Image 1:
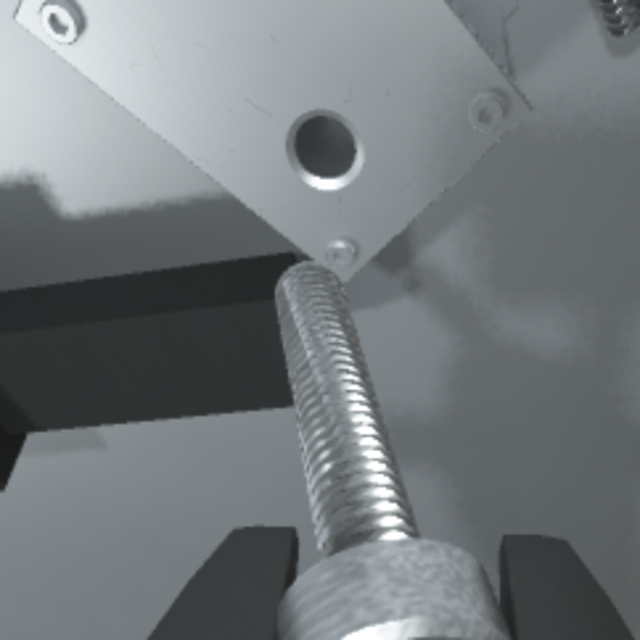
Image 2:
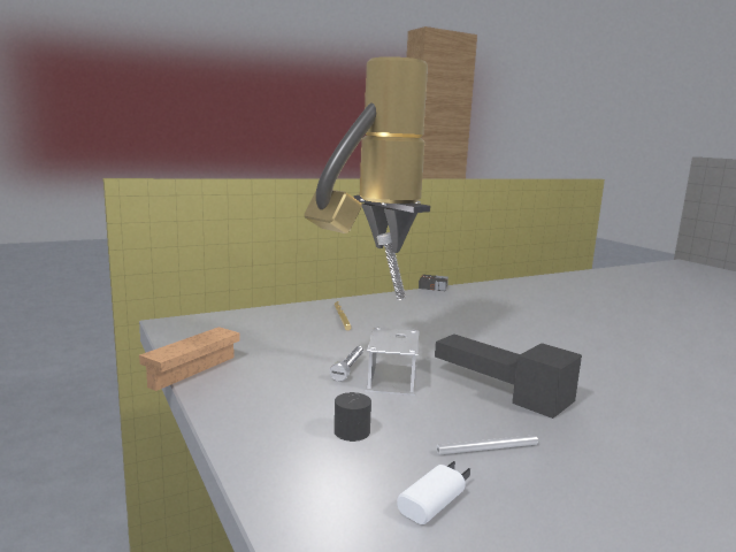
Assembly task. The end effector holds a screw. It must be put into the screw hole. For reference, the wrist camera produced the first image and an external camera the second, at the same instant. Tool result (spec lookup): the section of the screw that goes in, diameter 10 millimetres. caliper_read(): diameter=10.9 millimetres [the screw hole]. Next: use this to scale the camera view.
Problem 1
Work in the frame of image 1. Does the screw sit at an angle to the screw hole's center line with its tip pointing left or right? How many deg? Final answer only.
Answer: left, 10°

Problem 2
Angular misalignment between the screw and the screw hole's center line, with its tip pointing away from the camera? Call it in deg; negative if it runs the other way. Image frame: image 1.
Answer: +13

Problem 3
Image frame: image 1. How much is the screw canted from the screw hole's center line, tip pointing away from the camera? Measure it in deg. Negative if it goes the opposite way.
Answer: +13

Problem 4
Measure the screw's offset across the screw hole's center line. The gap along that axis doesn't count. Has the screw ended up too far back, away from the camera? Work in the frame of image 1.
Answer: No

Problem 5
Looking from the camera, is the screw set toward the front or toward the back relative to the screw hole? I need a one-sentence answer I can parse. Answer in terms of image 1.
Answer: It is set toward the front.

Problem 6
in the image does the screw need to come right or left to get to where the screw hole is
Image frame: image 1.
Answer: left

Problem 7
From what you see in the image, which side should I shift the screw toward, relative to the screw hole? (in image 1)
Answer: The left
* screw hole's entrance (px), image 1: (325, 151)
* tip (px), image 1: (309, 293)
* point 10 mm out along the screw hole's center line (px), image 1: (319, 183)
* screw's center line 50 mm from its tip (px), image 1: (369, 546)
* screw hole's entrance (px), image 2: (400, 335)
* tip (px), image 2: (401, 298)
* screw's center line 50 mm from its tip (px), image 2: (389, 250)
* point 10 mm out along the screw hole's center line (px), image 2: (401, 326)
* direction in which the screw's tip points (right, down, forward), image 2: [0.23, 0.96, 0.17]
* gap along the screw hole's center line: 39.2 mm
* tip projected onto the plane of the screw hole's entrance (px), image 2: (399, 335)
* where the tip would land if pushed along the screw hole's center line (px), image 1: (331, 146)
